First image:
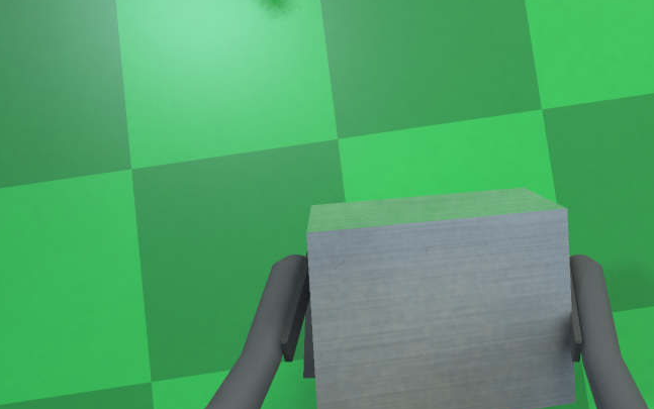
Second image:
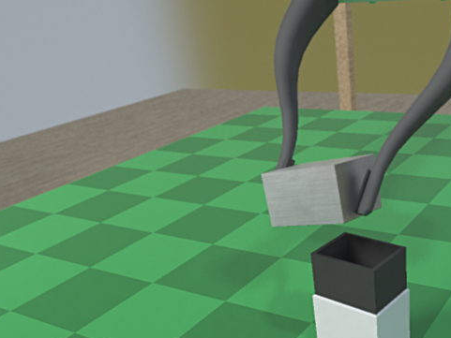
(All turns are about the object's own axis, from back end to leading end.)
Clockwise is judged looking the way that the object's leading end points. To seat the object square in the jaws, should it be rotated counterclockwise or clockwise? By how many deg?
3° clockwise
